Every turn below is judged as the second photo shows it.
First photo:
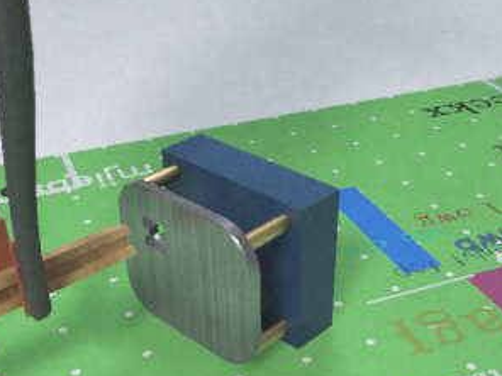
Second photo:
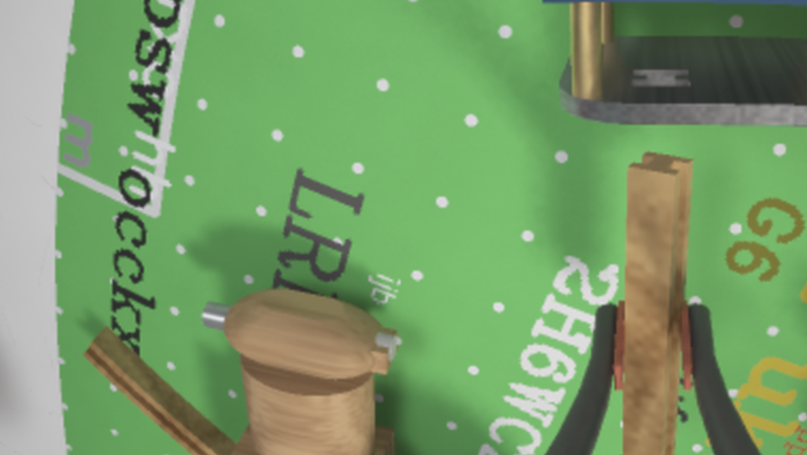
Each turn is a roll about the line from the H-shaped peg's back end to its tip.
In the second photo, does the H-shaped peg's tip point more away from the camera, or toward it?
toward
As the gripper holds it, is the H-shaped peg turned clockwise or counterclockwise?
clockwise
